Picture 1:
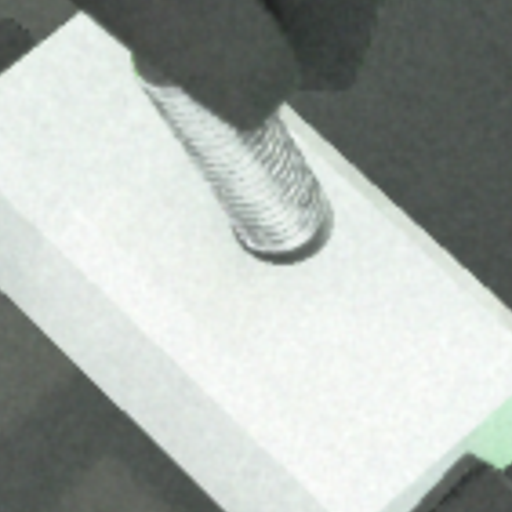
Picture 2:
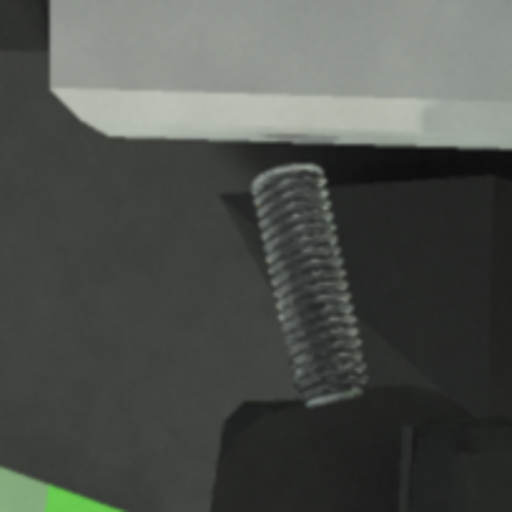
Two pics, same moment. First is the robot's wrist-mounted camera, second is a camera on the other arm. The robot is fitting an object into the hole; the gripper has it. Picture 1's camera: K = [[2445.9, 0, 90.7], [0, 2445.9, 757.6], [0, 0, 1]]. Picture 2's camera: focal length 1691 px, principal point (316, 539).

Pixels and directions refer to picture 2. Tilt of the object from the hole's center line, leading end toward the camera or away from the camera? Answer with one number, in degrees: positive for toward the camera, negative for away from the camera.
-16
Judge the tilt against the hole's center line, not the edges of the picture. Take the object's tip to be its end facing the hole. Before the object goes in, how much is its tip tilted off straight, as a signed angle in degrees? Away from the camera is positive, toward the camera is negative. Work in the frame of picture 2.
+16°
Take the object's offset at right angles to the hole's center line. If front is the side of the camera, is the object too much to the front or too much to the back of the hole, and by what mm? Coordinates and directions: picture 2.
Too much to the front, 1.1 mm.
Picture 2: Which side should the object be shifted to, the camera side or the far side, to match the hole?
The far side, 1.1 mm.
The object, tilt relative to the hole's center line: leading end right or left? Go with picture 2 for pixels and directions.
left
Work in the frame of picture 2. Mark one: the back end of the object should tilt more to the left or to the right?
left
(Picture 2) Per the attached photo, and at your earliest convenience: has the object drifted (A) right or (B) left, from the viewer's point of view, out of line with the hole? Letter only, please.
B
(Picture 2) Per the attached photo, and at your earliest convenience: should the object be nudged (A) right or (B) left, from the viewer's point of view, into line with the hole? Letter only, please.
A
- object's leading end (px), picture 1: (281, 212)
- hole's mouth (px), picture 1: (282, 218)
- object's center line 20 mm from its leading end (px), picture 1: (172, 36)
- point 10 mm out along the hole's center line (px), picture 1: (292, 132)
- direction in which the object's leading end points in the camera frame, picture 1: [0.37, 0.29, 0.88]
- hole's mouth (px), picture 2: (299, 137)
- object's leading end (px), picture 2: (286, 177)
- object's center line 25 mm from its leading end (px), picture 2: (352, 480)
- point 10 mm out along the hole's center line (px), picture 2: (295, 263)
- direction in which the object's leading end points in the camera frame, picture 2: [-0.21, -0.97, 0.12]
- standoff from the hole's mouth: 3.2 mm
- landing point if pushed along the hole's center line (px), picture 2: (287, 135)
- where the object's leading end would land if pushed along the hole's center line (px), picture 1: (278, 238)
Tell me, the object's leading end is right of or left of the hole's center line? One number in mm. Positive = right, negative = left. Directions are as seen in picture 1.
-0.1
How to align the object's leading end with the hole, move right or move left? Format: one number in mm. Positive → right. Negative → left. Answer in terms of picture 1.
0.1
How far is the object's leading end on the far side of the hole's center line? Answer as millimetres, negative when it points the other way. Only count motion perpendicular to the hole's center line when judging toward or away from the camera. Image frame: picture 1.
-1.4
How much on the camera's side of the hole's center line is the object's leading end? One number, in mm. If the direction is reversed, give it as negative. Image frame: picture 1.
1.4
